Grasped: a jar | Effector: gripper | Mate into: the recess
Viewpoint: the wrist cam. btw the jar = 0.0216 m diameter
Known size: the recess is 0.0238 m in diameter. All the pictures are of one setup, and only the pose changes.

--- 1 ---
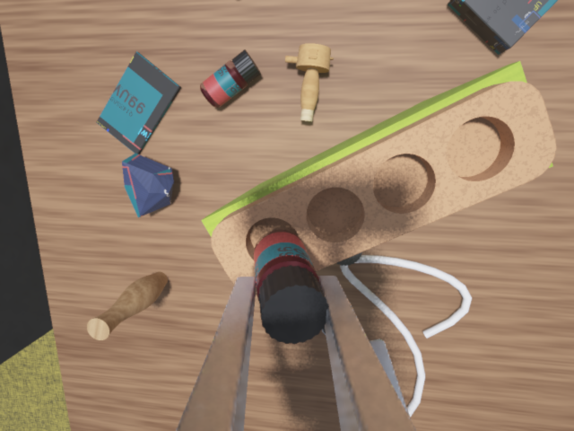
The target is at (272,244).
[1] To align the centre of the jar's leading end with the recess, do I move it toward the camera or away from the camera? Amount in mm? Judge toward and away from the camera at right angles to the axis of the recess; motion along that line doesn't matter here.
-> 1.4 mm toward

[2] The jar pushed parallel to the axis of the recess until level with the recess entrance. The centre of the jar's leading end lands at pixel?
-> (279,249)

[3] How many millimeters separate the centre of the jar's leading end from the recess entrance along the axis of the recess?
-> 2.2 mm

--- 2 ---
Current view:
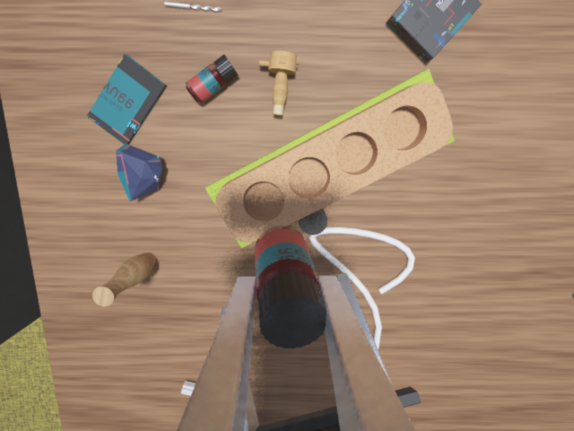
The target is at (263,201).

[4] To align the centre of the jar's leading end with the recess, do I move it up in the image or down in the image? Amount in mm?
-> 5.9 mm up

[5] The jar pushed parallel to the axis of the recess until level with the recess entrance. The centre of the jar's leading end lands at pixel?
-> (279,211)

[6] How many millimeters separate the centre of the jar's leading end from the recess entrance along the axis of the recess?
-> Unclear when looking along the axis: about 37 to 56 mm. A look from the side would settle it.

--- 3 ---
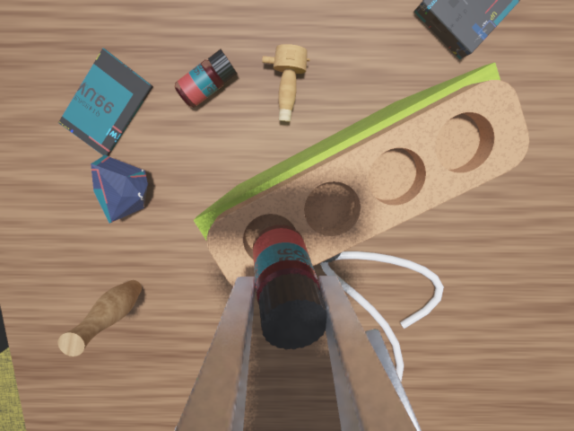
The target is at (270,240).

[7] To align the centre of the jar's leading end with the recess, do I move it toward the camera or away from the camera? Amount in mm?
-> 0.6 mm toward

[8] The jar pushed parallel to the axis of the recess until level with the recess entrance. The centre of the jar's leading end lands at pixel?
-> (278,242)

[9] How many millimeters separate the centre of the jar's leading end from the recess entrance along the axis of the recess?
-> 3.3 mm

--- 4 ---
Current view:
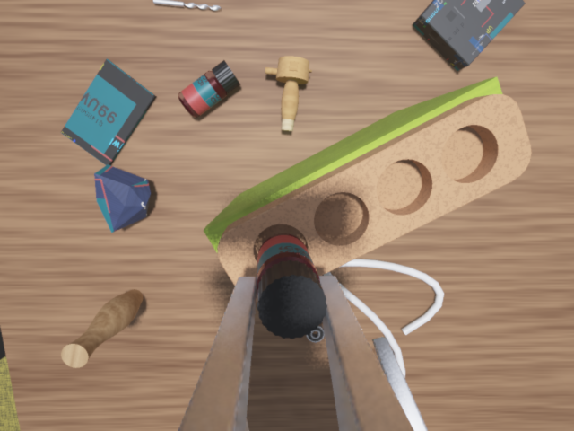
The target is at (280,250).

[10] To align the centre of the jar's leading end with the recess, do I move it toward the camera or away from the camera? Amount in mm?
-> 1.8 mm toward

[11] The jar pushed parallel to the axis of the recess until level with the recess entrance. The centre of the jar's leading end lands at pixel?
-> (282,254)

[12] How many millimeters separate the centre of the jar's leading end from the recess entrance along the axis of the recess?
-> 2.7 mm

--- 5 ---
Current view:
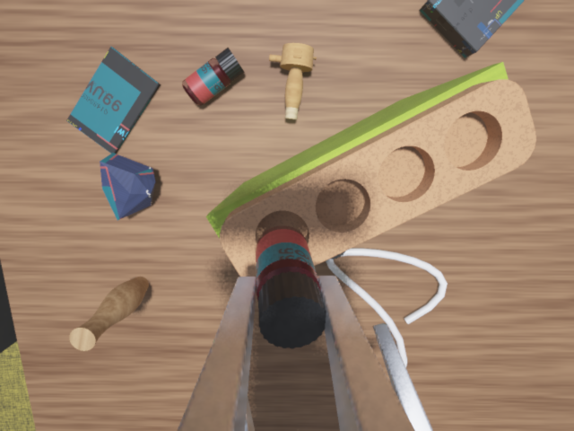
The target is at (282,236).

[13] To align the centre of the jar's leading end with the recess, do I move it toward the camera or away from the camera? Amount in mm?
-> 2.0 mm toward

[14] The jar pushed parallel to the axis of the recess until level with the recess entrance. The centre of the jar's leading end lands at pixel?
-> (281,240)

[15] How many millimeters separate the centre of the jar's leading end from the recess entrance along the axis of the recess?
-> 6.2 mm

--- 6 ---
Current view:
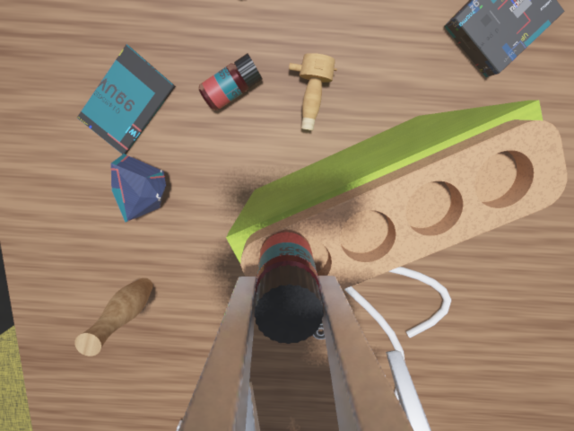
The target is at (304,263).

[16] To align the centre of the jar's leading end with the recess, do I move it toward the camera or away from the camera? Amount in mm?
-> 6.6 mm away

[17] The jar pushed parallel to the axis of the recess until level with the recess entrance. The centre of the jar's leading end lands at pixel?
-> (285,251)

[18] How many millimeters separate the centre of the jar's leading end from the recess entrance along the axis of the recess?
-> 0.4 mm

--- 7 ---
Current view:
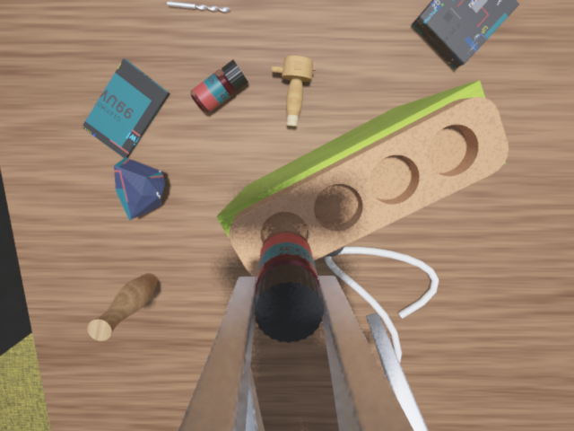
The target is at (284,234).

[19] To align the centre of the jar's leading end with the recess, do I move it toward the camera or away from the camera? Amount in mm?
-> 0.0 mm

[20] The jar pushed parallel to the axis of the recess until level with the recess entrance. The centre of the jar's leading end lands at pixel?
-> (284,234)

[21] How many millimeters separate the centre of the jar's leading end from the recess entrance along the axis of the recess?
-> 22.5 mm

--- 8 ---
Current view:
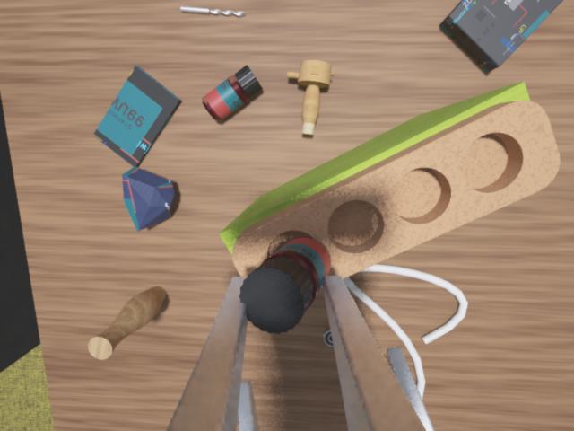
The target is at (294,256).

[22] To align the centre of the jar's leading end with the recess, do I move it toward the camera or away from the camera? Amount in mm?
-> 0.4 mm toward

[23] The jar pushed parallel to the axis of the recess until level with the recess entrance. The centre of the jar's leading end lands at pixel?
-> (306,256)

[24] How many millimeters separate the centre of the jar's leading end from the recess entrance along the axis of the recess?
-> 3.6 mm
